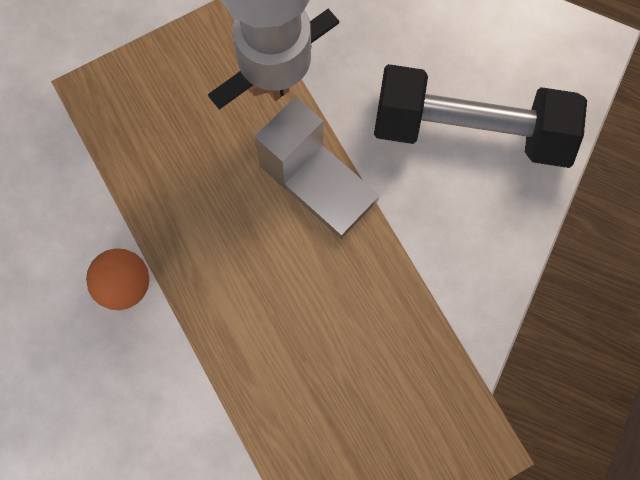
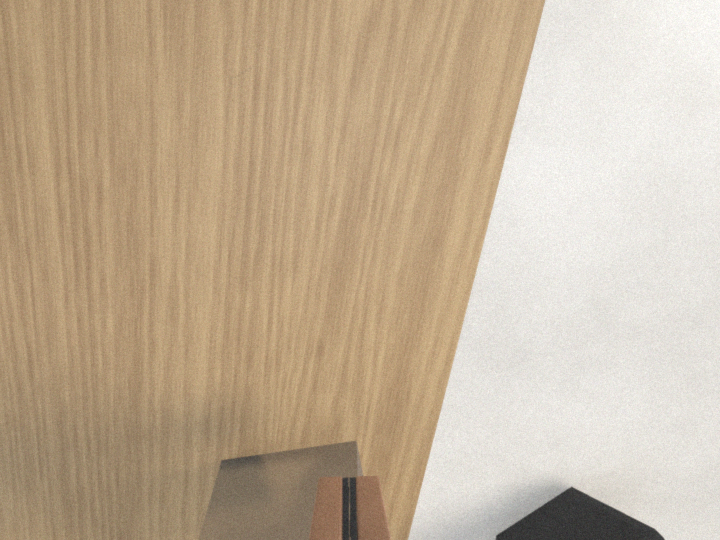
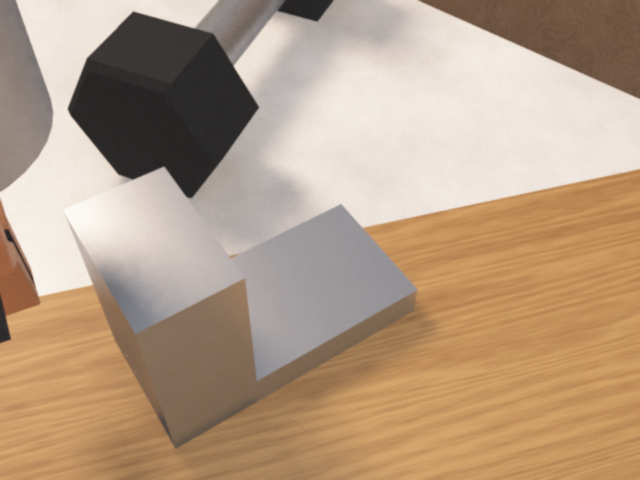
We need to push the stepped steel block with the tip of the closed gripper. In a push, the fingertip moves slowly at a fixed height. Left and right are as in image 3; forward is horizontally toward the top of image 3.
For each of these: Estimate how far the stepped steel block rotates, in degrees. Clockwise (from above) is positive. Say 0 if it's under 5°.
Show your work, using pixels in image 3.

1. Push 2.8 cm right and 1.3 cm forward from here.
Center of mass: [213, 308]
Path: [12, 292] to [112, 259]
Looking along the push, its line passes 1.7 cm left of the center of mass.
Pushing on the left turns it clockwise.
Answer: 10
